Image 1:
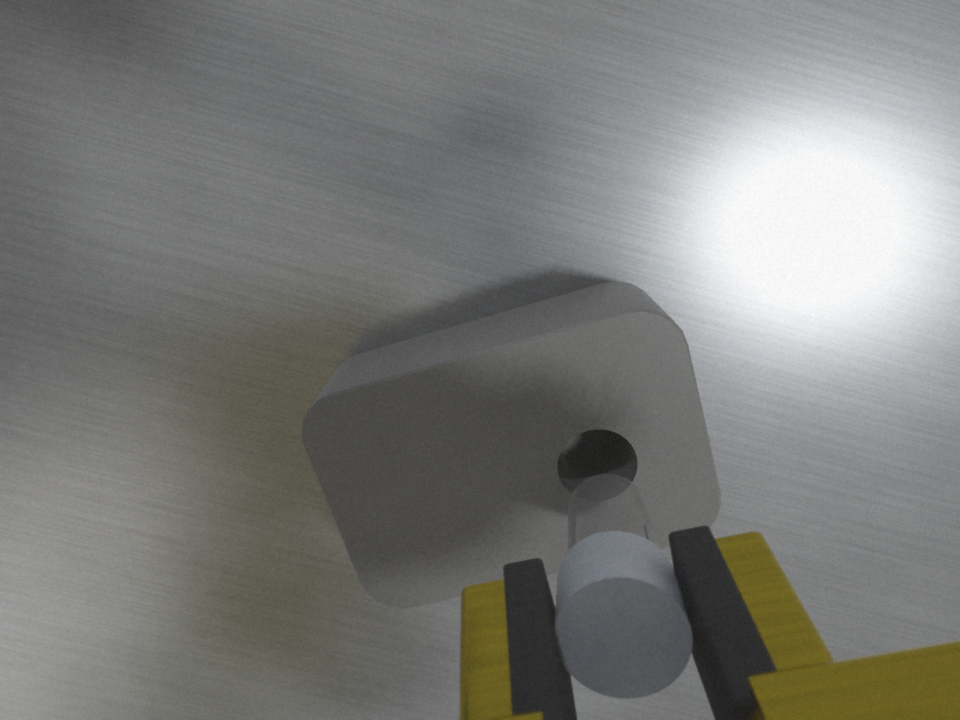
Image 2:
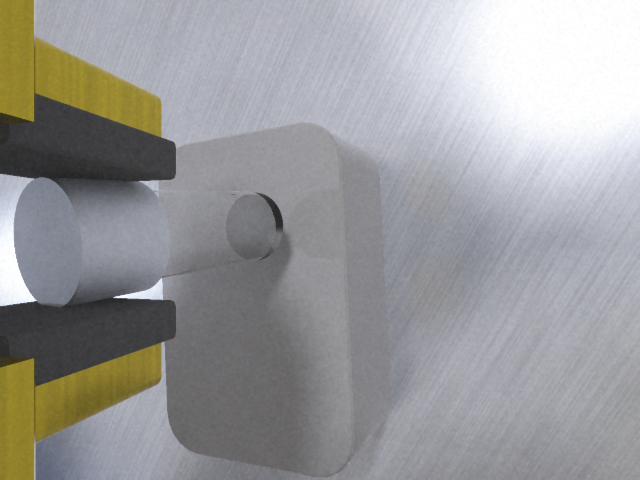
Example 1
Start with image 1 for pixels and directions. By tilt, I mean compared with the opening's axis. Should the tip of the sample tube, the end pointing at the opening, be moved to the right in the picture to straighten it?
No

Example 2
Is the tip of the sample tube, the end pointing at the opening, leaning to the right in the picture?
Yes

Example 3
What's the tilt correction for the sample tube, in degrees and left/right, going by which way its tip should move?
4° left

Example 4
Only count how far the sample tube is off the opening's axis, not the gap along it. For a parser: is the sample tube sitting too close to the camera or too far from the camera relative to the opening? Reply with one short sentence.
It is too far from the camera.

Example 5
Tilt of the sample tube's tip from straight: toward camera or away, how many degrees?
Away, 8°

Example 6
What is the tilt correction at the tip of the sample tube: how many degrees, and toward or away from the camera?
8° toward the camera

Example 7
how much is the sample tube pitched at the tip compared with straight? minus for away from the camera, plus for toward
-8°
